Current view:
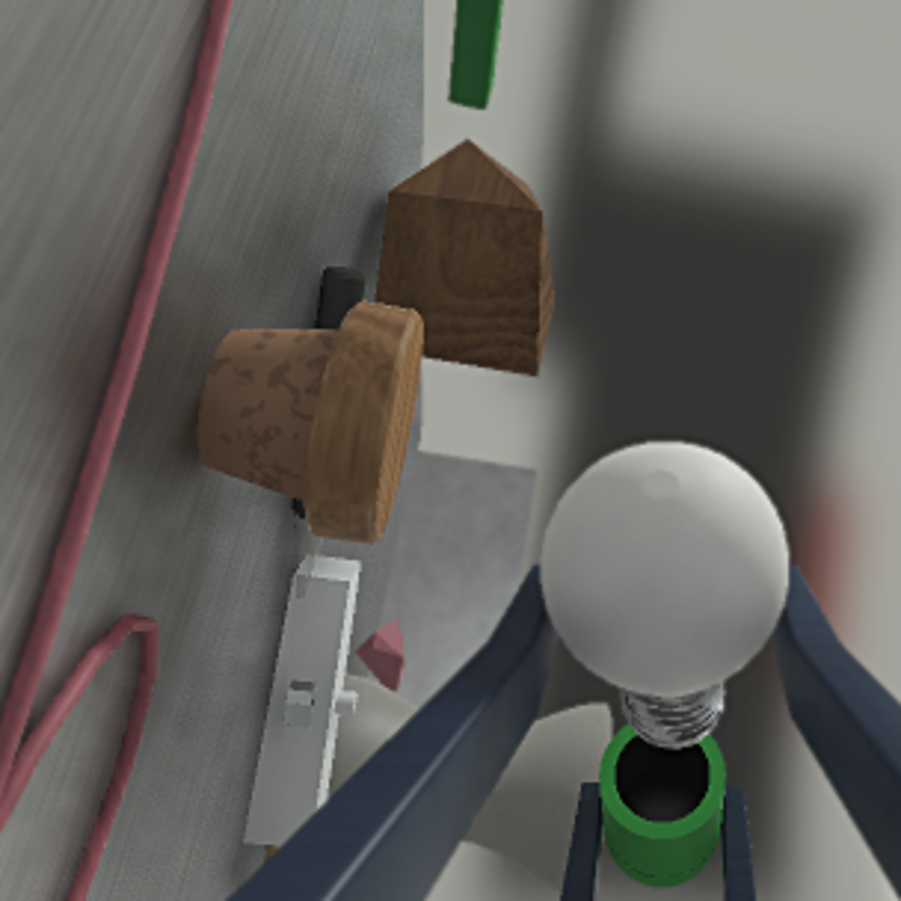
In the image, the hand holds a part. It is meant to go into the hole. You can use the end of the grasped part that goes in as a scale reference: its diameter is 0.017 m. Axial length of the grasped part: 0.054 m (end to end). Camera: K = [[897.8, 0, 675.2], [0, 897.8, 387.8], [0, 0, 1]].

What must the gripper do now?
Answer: Tilt the part's rear end 2 deg right, pivoting on its leading end. Shift the part 2 mm left. Then push it straight in.
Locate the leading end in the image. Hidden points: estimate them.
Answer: (673, 701)
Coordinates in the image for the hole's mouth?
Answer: (662, 773)
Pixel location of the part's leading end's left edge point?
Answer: (626, 701)
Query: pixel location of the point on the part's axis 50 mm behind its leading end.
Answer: (661, 505)
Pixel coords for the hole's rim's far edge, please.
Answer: (663, 727)
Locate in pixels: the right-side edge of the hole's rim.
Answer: (710, 773)
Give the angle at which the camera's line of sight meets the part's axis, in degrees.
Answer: 28 deg
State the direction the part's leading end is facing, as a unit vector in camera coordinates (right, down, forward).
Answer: [0.03, 0.74, 0.68]
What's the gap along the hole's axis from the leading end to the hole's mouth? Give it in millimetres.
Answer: 26 mm
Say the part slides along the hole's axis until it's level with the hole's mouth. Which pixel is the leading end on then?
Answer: (671, 772)
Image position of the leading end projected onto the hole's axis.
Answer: (662, 702)
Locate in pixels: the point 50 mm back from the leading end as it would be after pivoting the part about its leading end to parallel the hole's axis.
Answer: (677, 505)
